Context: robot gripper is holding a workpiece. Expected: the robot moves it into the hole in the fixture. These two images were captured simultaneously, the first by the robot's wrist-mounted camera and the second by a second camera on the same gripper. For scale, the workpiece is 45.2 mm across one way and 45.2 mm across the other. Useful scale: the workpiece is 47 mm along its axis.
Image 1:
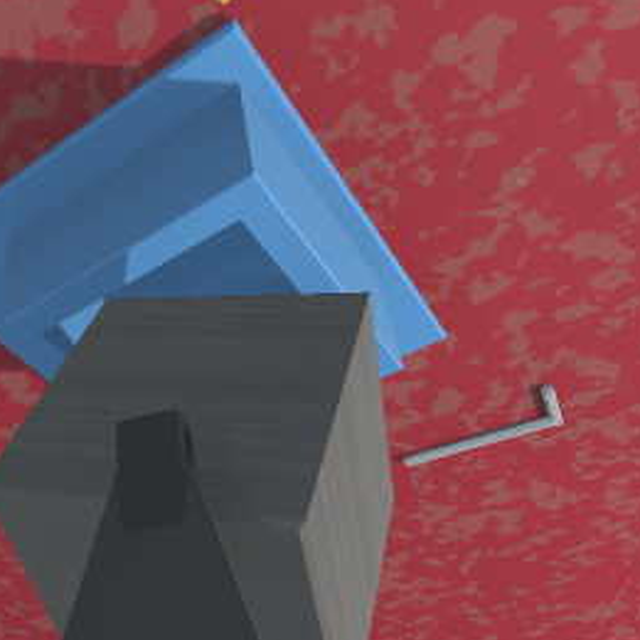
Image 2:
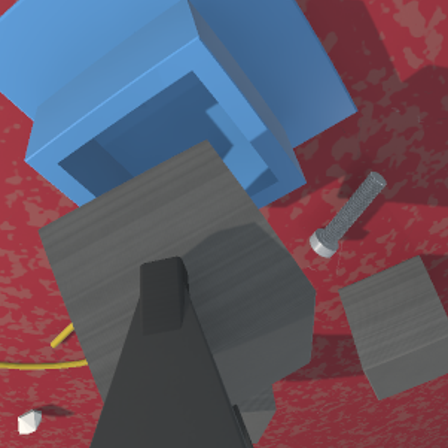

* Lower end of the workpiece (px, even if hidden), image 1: (253, 397)
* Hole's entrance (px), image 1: (202, 349)
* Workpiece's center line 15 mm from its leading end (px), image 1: (230, 455)
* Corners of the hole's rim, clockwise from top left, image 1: (40, 334), (240, 219), (359, 365), (174, 446)
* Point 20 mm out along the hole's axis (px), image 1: (207, 428)
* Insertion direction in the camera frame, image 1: [0.02, -0.74, 0.67]
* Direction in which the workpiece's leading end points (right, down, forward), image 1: [0.38, -0.63, 0.68]
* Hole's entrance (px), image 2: (171, 171)
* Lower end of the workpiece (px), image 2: (146, 231)
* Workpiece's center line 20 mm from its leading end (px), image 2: (178, 289)
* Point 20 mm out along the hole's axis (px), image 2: (177, 220)
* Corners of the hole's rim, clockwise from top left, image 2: (57, 163), (192, 70), (278, 181), (155, 248)
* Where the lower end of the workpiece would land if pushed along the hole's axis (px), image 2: (144, 188)
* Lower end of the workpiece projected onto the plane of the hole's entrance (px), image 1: (245, 328)
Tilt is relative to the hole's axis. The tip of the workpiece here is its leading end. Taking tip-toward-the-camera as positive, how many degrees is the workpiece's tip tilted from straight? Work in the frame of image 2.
7 degrees
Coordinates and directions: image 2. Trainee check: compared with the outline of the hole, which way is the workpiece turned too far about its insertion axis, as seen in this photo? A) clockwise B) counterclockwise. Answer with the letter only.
A
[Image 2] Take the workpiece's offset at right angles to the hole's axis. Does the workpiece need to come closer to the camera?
Yes.
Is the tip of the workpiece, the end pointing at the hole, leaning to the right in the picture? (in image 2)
No
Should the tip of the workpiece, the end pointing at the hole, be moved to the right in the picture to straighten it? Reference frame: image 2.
Yes
